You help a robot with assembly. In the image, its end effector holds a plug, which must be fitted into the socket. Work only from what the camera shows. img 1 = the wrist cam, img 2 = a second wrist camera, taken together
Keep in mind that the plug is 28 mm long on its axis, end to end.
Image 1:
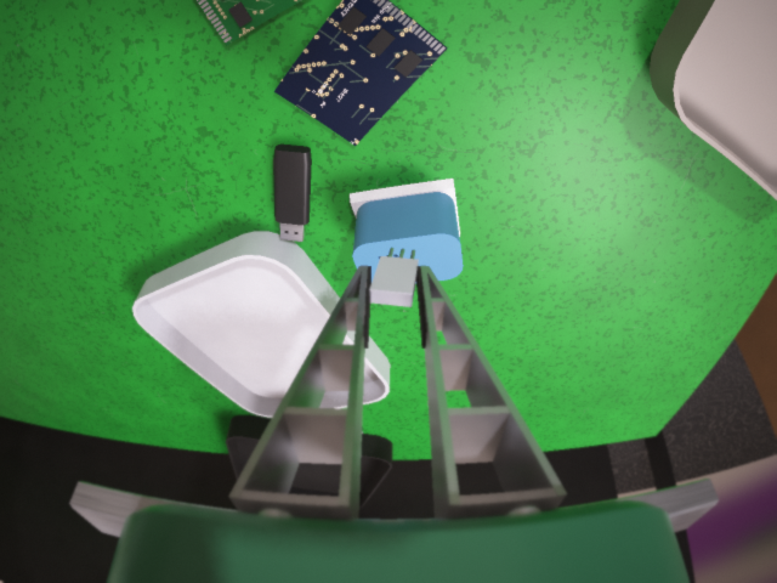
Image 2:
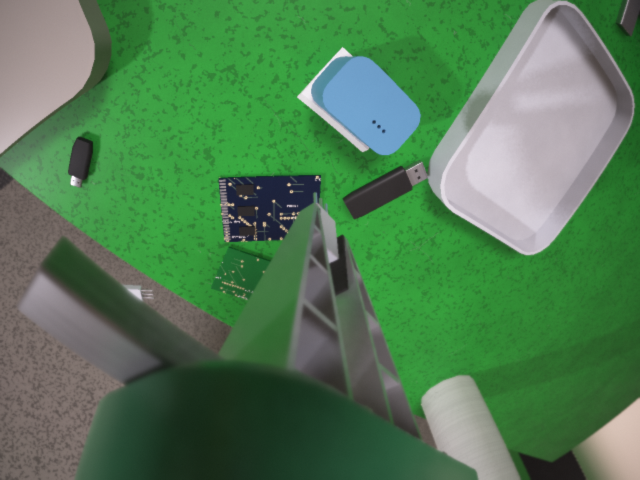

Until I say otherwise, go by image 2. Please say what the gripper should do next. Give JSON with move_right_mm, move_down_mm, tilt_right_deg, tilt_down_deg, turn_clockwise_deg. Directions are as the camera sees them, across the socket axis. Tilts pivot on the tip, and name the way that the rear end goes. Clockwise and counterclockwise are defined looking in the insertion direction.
{"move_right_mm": 36.3, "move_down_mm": -20.6, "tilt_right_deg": 10, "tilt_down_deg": -17, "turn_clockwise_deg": -12}
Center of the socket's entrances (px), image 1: [387, 257]
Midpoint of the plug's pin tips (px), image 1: [402, 250]
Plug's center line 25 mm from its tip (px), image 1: [392, 293]
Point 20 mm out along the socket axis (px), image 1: [387, 292]
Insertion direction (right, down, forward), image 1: [0.01, -0.79, 0.61]
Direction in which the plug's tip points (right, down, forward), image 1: [0.15, -0.55, 0.82]
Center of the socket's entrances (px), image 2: [379, 126]
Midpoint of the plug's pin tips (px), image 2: [320, 199]
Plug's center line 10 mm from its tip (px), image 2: [321, 216]
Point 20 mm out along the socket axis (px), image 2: [395, 136]
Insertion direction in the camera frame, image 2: [-0.21, -0.48, 0.85]
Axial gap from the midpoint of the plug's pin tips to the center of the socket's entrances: 34.7 mm
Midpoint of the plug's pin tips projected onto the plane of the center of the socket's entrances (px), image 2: [305, 171]
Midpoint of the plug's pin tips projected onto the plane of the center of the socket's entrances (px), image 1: [402, 184]
